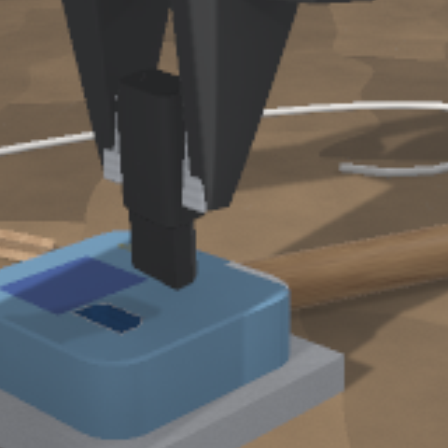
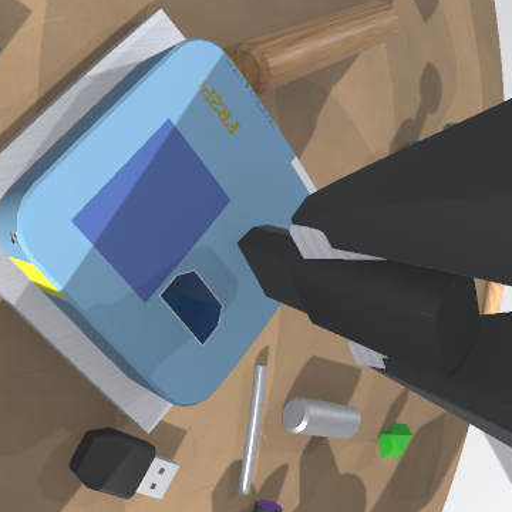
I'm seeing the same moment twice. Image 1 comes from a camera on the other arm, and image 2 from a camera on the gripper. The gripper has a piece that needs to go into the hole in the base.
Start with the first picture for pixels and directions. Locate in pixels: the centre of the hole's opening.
(111, 317)

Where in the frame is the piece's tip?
(167, 272)

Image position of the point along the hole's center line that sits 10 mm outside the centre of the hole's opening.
(110, 278)

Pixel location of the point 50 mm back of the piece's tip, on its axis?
(157, 87)

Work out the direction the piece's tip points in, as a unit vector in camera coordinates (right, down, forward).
[0.08, 0.94, 0.33]

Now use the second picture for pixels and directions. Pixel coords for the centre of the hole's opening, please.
(195, 304)

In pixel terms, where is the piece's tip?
(264, 256)

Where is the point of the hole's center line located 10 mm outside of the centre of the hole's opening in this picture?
(222, 312)

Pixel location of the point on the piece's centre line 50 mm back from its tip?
(453, 321)

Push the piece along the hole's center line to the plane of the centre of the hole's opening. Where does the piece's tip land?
(244, 254)

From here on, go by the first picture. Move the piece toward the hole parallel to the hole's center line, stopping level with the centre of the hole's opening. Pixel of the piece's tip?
(168, 298)

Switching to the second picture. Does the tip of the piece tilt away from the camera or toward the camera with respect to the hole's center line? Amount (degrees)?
away, 1°

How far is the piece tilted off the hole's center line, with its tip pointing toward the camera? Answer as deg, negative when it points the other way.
-1

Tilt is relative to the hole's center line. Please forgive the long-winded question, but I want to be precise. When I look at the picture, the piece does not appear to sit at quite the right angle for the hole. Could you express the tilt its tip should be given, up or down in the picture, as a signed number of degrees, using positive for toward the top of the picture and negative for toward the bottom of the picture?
-8°

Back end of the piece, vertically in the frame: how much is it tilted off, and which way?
8°, down

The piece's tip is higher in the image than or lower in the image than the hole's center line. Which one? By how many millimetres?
higher, 13.4 mm

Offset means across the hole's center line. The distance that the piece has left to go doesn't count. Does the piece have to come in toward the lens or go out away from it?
in

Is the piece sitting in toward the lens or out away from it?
out

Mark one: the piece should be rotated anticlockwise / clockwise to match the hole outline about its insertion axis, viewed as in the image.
anticlockwise
